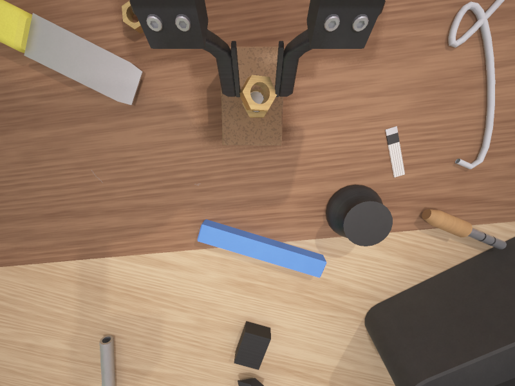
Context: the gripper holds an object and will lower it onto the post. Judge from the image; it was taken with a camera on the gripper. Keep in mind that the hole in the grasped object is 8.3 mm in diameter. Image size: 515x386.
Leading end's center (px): (255, 95)
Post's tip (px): (255, 100)
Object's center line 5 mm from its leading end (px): (258, 93)
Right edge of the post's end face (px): (264, 100)
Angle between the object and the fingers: 41°
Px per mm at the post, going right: 2.2
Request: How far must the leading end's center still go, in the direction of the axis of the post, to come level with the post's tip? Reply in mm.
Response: Unclear when looking along the axis: about 0 to 9 mm. A look from the side would help.
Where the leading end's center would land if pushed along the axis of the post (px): (255, 96)
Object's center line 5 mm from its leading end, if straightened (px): (254, 93)
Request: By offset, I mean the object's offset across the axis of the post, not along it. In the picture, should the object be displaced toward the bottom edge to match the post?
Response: Yes
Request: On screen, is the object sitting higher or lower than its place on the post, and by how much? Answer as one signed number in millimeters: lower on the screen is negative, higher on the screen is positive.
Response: +2 mm
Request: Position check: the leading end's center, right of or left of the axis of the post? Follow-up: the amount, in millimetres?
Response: 0 mm
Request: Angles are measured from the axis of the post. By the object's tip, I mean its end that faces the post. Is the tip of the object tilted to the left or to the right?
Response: The tip is tilted to the left.
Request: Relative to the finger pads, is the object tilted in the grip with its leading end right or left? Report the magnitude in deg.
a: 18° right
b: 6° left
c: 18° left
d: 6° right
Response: c
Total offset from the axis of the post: 2 mm
